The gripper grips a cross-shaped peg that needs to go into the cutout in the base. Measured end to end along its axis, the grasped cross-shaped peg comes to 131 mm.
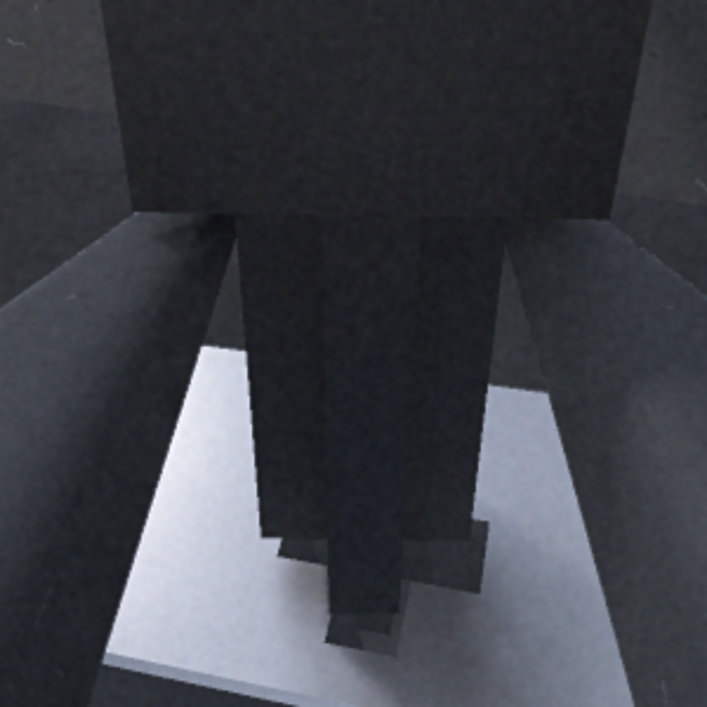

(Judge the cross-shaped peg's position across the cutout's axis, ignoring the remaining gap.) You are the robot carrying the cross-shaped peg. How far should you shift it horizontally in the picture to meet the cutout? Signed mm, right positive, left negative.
+2 mm
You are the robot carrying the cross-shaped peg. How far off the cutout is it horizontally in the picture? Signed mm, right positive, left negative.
-2 mm
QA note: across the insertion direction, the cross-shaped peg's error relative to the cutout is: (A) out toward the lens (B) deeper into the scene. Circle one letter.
B
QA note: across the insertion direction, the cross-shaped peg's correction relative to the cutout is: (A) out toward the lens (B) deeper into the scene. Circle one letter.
A
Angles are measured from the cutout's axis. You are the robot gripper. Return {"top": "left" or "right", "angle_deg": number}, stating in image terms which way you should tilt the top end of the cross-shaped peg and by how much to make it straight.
{"top": "left", "angle_deg": 8}
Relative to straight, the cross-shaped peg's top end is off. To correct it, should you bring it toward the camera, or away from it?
toward
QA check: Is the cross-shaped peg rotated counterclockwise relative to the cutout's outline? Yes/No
Yes
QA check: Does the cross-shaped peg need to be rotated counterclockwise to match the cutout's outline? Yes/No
No
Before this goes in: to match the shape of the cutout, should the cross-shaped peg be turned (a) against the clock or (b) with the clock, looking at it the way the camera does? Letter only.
b
